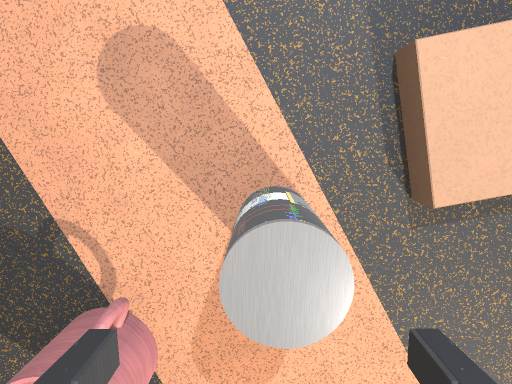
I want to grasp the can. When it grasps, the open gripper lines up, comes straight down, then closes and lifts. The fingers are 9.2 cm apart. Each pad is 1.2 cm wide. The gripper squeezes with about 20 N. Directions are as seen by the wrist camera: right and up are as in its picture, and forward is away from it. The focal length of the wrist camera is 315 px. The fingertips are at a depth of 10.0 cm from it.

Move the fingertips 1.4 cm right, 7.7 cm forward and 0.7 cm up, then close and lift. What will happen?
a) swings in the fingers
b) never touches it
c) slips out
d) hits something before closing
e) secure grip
e
